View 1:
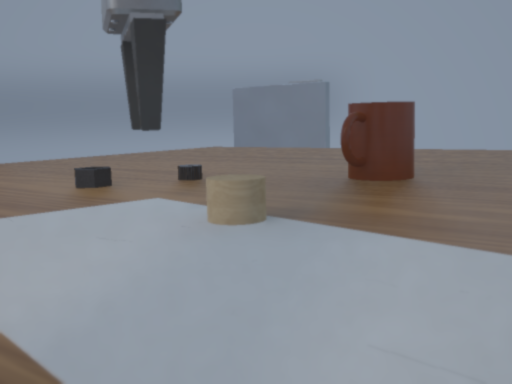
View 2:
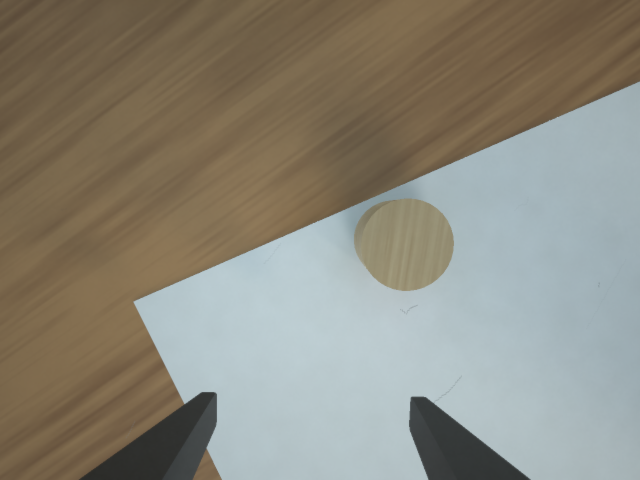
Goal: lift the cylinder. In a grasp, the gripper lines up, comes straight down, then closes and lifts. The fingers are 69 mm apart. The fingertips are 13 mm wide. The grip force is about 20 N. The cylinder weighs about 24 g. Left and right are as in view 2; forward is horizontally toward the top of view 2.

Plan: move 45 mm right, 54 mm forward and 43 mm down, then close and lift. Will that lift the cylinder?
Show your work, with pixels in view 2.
Open fingertips: (336, 243) and (482, 247)
Their height above the table: 21 mm
Way in: clear.
The fingers overlap it by 9 mm from their tips.
Width at the pads: 41 mm
Once gripped, the pads press on it head-on.
Weight: about 24 g
Center of mass: (399, 242), 1 mm horizontally from the middle of where it's gripped
The pads can hold that.
Answer: Yes
